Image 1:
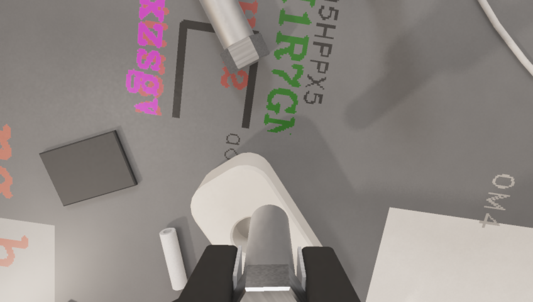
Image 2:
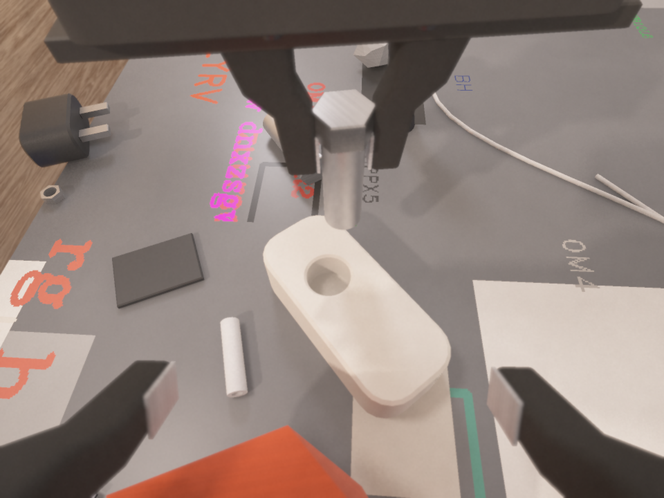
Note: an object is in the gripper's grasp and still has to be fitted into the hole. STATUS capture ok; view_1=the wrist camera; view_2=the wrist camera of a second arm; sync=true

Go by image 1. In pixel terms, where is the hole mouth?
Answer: [253, 237]
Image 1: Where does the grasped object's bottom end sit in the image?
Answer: [269, 222]
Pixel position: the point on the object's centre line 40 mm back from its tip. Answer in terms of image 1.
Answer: [269, 292]
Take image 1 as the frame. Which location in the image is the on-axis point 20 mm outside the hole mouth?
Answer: [250, 262]
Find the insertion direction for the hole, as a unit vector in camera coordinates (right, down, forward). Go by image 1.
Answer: [0.01, -0.23, 0.97]
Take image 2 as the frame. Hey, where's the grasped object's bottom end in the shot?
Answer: [342, 215]
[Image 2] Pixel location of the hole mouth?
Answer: [328, 274]
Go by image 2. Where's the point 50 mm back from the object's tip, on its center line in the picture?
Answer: [343, 108]
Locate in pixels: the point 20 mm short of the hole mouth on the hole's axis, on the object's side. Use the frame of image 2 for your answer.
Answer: [327, 248]
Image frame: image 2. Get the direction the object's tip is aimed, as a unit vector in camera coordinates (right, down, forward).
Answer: [0.02, 0.55, 0.83]
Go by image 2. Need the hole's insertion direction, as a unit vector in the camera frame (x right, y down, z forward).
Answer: [0.02, 0.55, 0.83]
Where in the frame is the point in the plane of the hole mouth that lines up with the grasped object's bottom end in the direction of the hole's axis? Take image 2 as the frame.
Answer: [342, 241]
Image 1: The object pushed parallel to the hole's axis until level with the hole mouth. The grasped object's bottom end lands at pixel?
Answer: [269, 203]
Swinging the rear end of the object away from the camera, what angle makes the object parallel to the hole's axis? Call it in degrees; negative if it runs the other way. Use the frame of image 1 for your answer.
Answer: 0
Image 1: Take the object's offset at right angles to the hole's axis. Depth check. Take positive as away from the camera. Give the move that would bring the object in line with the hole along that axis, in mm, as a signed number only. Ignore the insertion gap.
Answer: +16
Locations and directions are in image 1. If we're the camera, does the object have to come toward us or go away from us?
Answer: away from us
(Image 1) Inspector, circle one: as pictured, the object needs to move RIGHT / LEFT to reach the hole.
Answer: Left
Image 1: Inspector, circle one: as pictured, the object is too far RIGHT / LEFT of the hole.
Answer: Right
